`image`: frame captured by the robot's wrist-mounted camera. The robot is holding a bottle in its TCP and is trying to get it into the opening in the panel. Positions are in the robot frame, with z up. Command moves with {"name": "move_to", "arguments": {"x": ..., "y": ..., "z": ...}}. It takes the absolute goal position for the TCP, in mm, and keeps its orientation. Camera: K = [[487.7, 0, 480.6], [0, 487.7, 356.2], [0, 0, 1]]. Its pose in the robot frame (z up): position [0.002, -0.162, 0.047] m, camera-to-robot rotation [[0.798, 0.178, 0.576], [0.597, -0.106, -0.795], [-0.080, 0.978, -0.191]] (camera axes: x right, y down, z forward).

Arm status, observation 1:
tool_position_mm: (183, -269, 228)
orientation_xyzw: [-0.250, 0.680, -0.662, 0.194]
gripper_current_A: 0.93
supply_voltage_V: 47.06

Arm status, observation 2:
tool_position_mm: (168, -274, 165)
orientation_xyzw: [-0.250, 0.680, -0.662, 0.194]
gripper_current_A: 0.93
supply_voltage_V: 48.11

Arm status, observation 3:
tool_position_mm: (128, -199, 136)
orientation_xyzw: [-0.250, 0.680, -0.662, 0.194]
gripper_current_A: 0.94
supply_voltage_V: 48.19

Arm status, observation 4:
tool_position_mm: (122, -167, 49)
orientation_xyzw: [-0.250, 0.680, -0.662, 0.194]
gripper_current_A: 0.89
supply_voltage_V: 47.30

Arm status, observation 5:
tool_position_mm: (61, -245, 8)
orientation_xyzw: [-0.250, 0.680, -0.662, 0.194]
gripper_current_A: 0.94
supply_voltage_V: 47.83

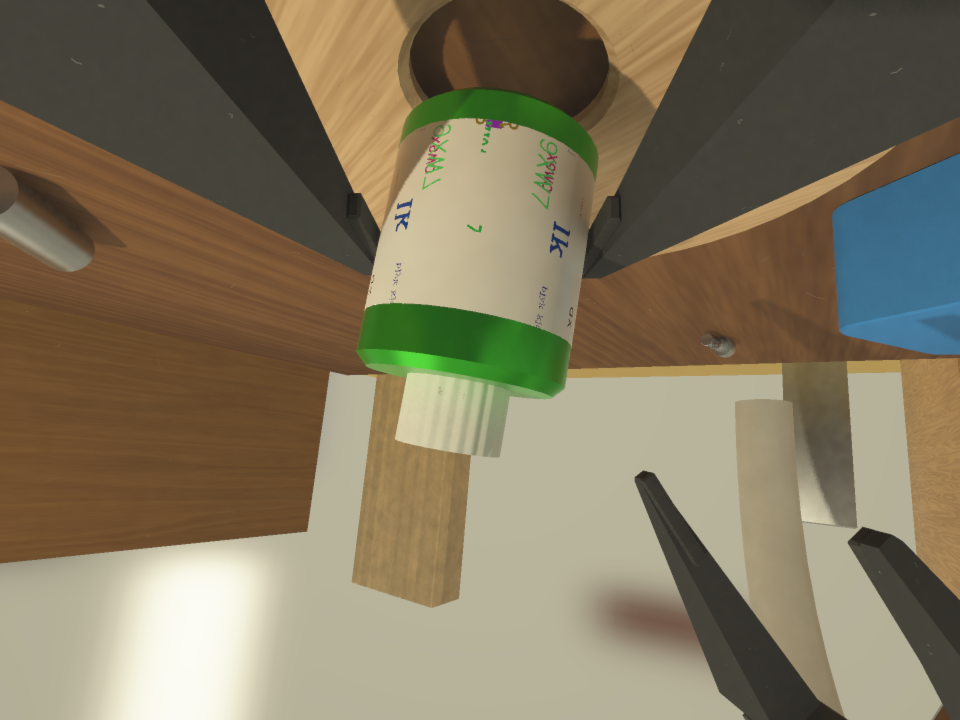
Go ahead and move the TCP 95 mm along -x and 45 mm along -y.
{"name": "move_to", "arguments": {"x": -34, "y": -290, "z": 8}}
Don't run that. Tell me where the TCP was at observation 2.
(168, -274, 165)
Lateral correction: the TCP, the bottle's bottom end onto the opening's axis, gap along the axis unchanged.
{"name": "move_to", "arguments": {"x": 62, "y": -246, "z": 8}}
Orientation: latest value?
[-0.250, 0.680, -0.662, 0.194]
